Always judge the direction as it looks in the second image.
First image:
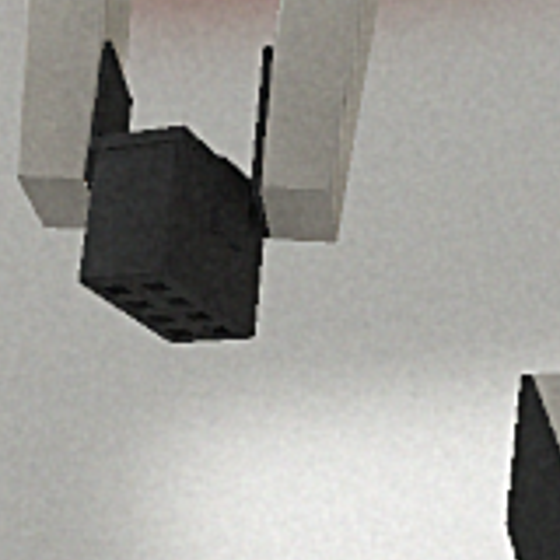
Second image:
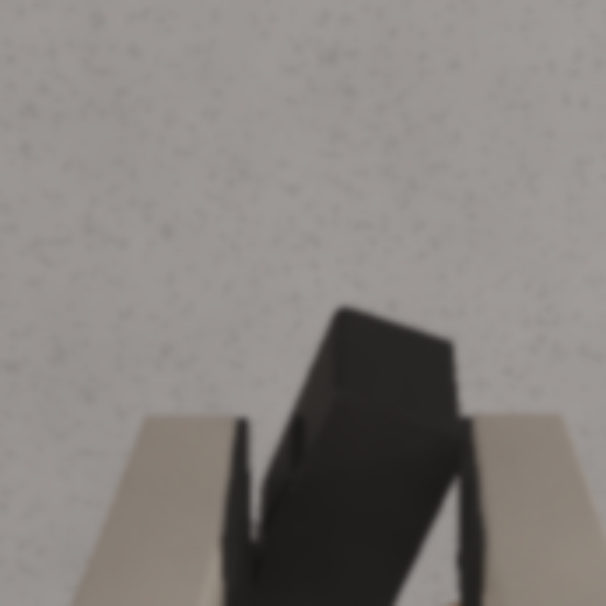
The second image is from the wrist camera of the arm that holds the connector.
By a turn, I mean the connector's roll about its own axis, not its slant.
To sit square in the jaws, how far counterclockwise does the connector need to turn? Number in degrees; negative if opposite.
+21
